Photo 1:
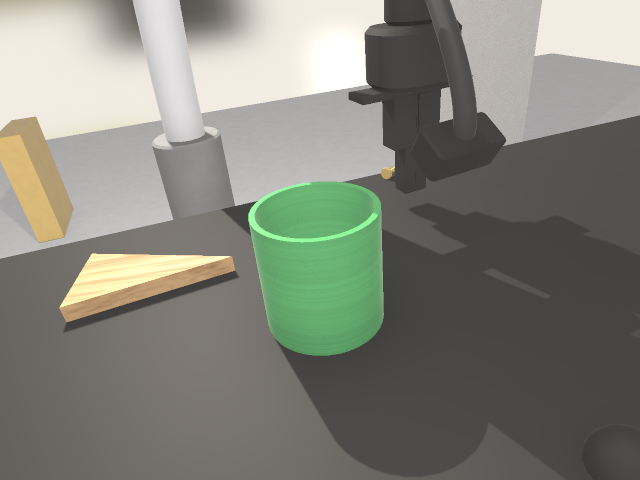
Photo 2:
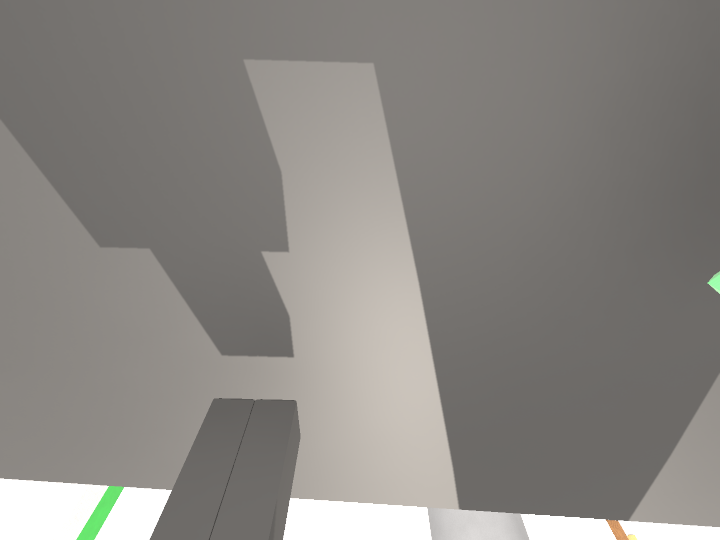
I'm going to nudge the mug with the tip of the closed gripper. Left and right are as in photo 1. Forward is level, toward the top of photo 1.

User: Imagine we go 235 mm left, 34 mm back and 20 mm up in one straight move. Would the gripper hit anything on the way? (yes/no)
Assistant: yes
